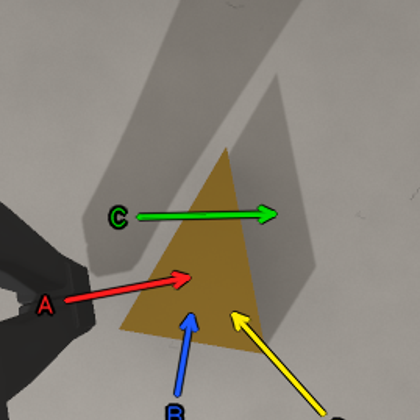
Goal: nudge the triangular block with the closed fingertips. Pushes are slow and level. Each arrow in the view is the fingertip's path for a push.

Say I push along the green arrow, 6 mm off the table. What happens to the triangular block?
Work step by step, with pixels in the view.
The push goes from (139, 217) to (273, 214).
In the view, it goes mostly right.
The center of mass is at (205, 276).
The push's line passes above the center of mass.
Pushing right, above the center of mass, turns it clockwise.
Answer: It slides, and turns clockwise by about 50° (seen from above).
